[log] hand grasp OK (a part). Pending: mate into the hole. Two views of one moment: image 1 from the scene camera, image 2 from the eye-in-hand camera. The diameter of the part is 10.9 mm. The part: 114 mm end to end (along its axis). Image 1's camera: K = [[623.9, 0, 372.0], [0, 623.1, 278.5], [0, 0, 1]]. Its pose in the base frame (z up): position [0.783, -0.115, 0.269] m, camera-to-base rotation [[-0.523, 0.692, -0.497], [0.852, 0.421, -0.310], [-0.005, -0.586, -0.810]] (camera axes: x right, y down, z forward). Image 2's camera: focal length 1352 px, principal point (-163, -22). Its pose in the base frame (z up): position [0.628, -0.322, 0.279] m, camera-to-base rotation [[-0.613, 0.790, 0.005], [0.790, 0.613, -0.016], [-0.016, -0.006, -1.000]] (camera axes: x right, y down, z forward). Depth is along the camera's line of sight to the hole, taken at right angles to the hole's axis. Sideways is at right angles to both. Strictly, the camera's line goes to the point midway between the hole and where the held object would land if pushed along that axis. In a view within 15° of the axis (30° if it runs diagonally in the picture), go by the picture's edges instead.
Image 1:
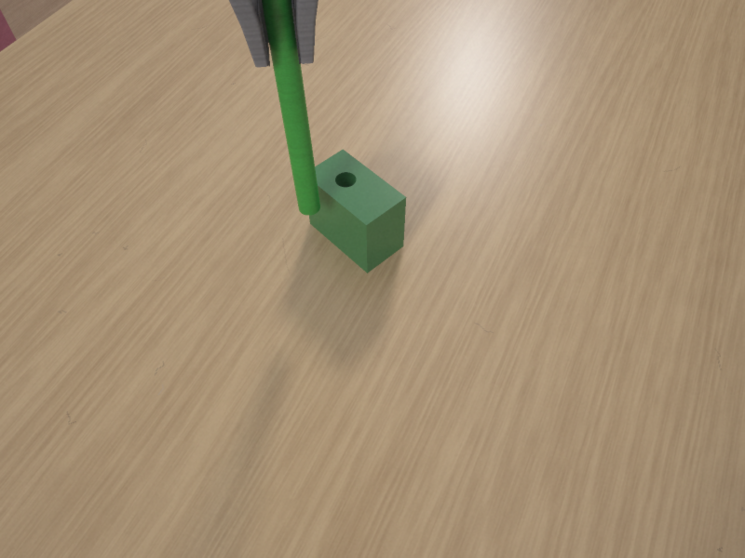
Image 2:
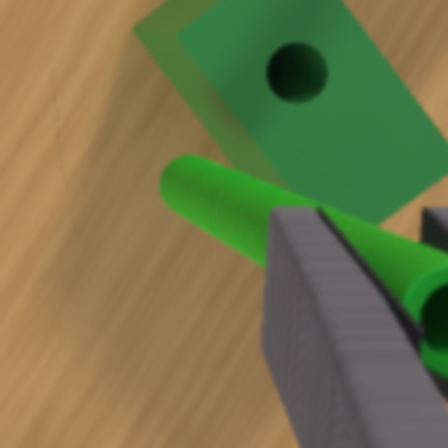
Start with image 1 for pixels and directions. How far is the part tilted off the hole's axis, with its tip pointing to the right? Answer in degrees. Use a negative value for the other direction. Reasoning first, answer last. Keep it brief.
Tip at (309, 207)
50 mm back along its center line: (296, 127)
If it were straight, that would be at (299, 129)
The difference has a component of 2.6 px to the left
At about 2.3 px/mm, that's 2.6 / 2.3 = 1.1 mm
Its tail end leans asin(1.1 / 50) = 1° that way, so its tip points to the right
Answer: 1

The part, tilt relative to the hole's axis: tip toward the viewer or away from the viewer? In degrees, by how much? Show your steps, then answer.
Tip at (309, 207)
50 mm back along its center line: (296, 127)
If it were straight, that would be at (299, 129)
The difference has a component of 2.6 px away from the viewer
At about 1.52 px/mm, that's 2.6 / 1.52 = 1.7 mm
Its tail end leans asin(1.7 / 50) = 2° that way, so its tip points toward the viewer
Answer: toward, 2 degrees

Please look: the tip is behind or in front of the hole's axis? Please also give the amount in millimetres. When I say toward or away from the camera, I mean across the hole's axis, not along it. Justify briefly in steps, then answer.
Image 1: tip at (309, 207), hole at (345, 179)
Image 2: tip at (190, 185), hole at (296, 73)
Let g be the gap along the axis, d the offset away from image 1's camera, and s the offset to the right in image 1
s ≈ -19.7 mm
In image 1 it looks -12.9 mm out along the axis: 0.71 g + 0.71 d + 0.03 s = -12.9
In image 2 it looks 23.3 mm across the axis (down is positive): -0.98 d - 0.19 s = 23.3
Solving: g = 2.6 mm, d = -20.0 mm
Answer: in front, 20.0 mm

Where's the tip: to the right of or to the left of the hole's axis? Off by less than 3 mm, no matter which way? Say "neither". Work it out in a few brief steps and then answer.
Tip at (309, 207), hole at (345, 179)
Gap along the axis ≈ 2.5 mm
Pushed straight in, it lands at (310, 210)
Its miss has a component of 38.4 px to the left
Scale that way ≈ 1.95 px/mm
Offset = 38.4 / 1.95 = 19.7 mm
Answer: left

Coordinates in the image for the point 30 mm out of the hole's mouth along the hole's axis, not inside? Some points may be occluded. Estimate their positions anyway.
(343, 135)

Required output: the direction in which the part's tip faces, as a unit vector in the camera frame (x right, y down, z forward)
[0.03, 0.61, 0.79]

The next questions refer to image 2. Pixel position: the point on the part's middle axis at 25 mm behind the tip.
(224, 202)

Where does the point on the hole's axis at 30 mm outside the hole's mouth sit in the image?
(358, 85)

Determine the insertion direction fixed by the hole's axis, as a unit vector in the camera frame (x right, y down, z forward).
[0.02, 0.01, 1.00]

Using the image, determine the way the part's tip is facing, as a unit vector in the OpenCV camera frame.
[0.04, 0.04, 1.00]

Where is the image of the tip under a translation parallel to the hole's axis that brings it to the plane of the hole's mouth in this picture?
(186, 183)

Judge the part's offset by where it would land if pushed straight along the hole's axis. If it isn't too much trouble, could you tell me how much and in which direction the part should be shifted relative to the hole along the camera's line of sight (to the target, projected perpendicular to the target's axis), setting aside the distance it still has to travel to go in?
11.6 mm away from the camera

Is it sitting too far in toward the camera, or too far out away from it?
Too far in toward the camera
